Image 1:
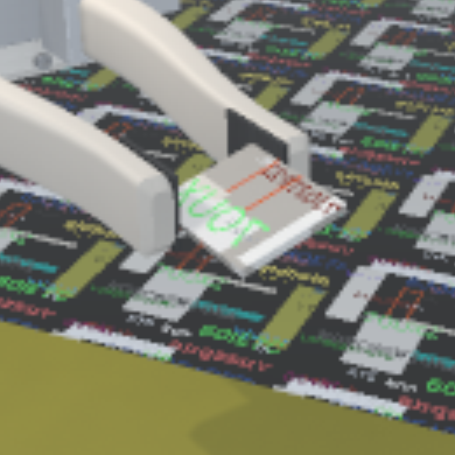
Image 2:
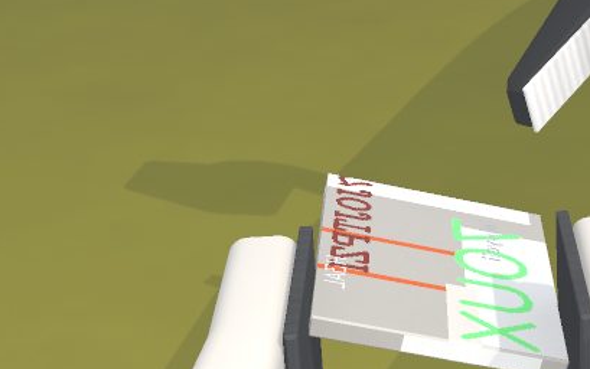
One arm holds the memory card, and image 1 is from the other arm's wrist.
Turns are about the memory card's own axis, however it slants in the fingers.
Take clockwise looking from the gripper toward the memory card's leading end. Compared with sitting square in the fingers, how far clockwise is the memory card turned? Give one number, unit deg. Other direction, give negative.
16
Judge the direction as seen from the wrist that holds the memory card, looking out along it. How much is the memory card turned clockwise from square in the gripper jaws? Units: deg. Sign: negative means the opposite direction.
16
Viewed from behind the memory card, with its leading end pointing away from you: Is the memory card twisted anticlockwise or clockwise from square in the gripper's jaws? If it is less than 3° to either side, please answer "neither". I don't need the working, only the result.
Clockwise
